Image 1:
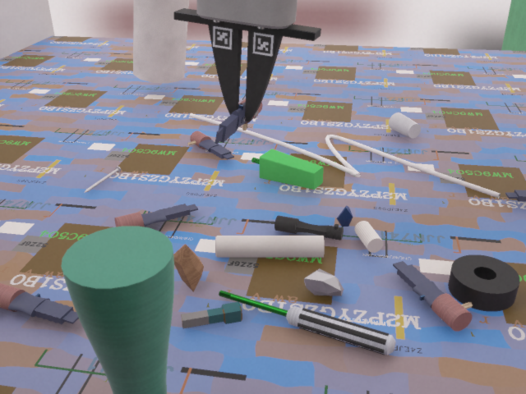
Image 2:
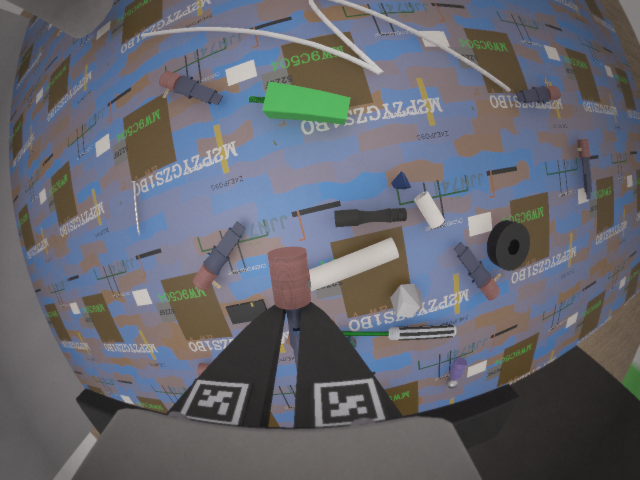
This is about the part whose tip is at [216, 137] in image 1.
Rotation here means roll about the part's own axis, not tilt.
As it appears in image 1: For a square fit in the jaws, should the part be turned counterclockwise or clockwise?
Counterclockwise
